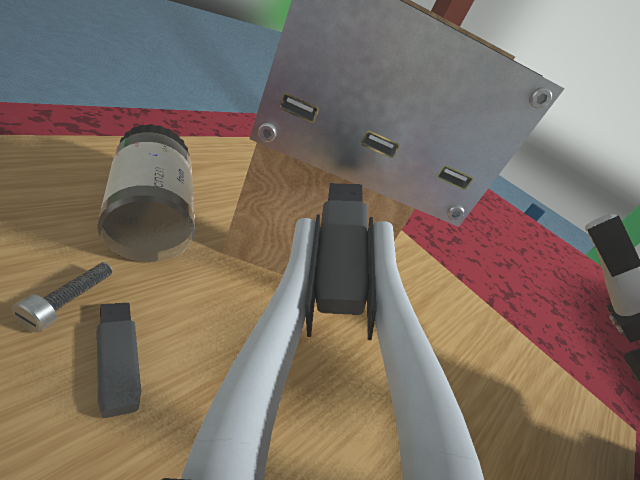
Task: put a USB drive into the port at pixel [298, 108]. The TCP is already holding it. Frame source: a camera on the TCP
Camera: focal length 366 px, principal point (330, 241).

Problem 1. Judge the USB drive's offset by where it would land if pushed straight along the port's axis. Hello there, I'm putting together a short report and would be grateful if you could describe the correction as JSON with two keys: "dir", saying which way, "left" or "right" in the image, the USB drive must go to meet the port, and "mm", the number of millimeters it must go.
{"dir": "left", "mm": 21.9}
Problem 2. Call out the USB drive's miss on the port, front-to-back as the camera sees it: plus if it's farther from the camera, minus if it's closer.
+22.2 mm
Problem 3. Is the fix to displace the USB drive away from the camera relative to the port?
No
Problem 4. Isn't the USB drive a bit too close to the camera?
No
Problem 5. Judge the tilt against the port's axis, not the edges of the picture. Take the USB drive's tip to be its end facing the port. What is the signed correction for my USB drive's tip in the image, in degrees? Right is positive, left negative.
2°
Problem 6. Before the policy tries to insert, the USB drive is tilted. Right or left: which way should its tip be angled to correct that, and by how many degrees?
Right, 2 degrees
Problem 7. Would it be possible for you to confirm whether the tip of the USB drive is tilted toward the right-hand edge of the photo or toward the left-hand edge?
It is tilted toward the left-hand edge.
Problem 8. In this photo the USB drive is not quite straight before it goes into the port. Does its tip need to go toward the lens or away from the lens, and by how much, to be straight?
Away from the lens, 9°
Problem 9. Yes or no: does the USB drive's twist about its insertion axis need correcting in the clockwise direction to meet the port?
Yes
